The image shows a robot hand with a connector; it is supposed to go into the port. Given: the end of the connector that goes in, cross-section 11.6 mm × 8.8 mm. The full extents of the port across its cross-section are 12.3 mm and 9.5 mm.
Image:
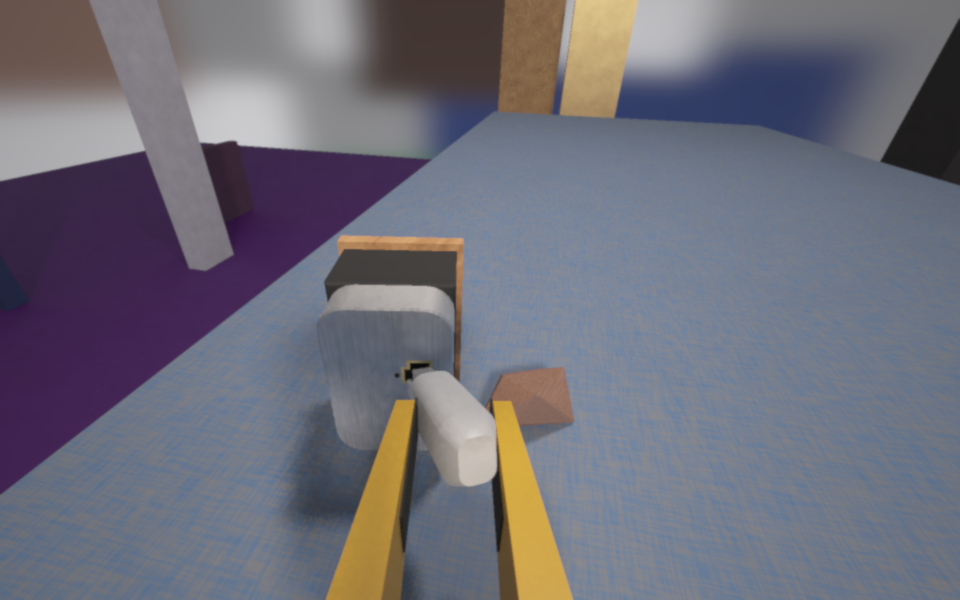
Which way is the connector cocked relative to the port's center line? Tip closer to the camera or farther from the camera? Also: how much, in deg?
farther, 26°
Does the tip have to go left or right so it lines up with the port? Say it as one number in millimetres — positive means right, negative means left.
-1.3
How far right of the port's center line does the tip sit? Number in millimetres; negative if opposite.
1.3
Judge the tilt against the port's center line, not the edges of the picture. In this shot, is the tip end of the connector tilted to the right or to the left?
It's tilted to the left.
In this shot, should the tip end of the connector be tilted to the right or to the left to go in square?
It should be tilted to the right.
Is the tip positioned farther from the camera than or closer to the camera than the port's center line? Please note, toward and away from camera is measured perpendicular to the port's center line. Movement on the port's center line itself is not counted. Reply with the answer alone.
closer
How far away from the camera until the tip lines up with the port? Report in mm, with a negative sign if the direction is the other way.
3.3
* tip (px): (422,384)
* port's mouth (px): (420,375)
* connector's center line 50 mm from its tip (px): (471,451)
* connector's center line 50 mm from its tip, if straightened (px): (405,527)
